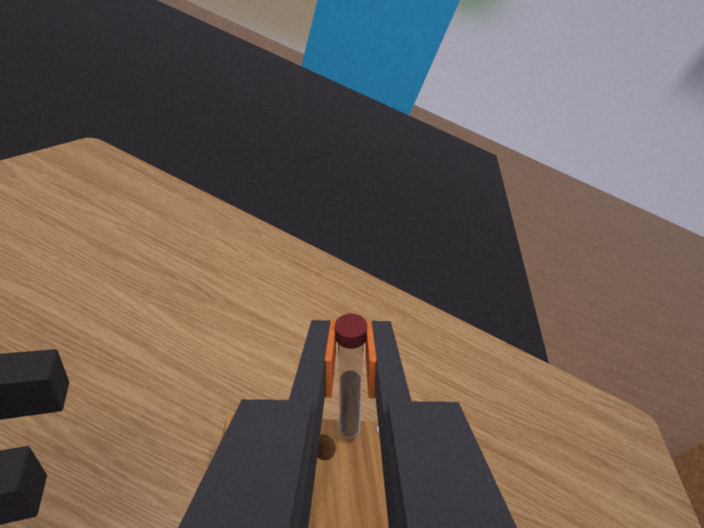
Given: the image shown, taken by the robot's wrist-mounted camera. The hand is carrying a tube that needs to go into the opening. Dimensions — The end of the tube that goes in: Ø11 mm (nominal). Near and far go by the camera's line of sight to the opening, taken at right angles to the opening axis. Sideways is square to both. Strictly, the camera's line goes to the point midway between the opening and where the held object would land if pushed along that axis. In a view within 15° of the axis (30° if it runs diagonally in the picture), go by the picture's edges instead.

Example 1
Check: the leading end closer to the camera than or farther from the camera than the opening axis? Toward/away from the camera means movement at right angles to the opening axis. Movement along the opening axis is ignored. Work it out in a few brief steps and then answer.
Leading end at (349, 429), opening at (323, 446)
Gap along the axis ≈ 3.9 mm
Pushed straight in, it lands at (347, 432)
Its miss has a component of 26.0 px farther from the camera
Scale that way ≈ 1.78 px/mm
Offset = 26.0 / 1.78 = 14.6 mm
Answer: farther
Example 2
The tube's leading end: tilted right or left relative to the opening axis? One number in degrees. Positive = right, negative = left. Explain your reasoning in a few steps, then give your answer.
Leading end at (349, 429)
50 mm back along its center line: (350, 370)
If it were straight, that would be at (386, 377)
The difference has a component of 33.8 px left
At about 2.27 px/mm, that's 33.8 / 2.27 = 14.9 mm
Its back end leans asin(14.9 / 50) = 17° that way, so its leading end points right
Answer: 17
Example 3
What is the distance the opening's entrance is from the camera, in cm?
21.0 cm
